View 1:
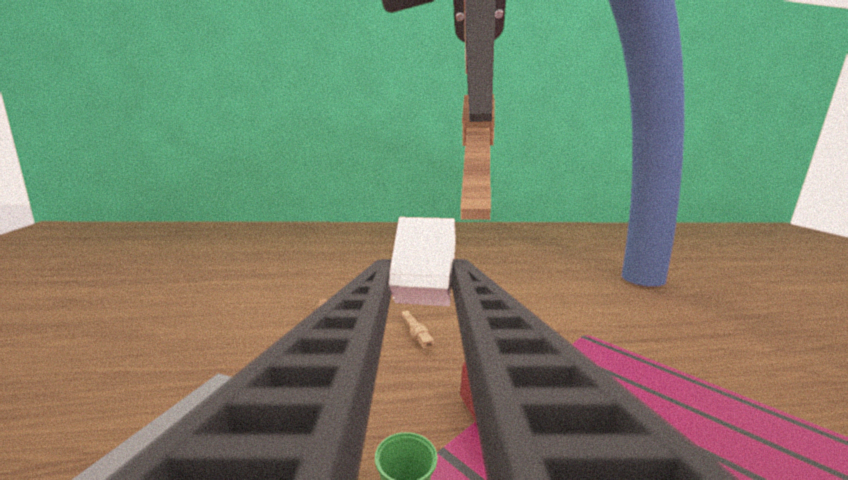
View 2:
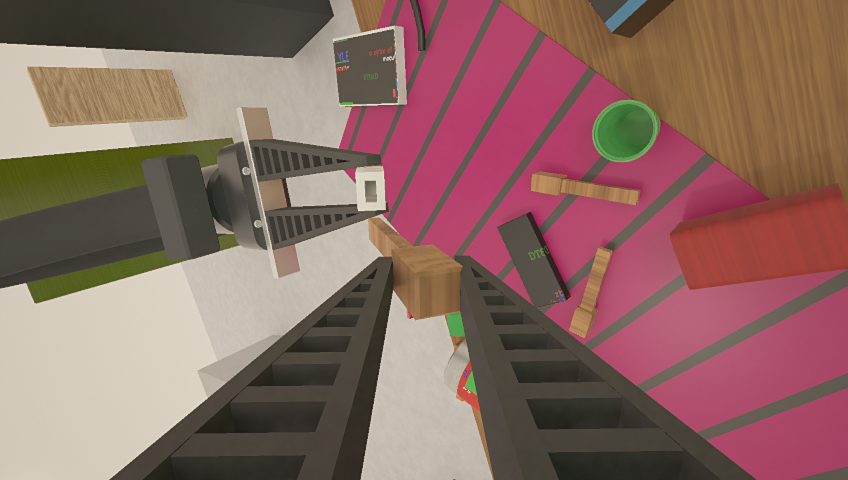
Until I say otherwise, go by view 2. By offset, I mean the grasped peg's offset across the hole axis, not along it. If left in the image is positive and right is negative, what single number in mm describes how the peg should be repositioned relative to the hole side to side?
+0.9 mm
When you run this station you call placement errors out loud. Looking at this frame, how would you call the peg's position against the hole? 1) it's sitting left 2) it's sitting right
2
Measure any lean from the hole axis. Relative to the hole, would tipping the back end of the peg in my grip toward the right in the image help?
No
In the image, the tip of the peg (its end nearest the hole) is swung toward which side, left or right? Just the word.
left
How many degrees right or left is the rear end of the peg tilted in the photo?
13.0° right.
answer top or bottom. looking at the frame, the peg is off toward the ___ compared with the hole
bottom
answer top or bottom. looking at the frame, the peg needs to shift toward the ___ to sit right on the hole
top
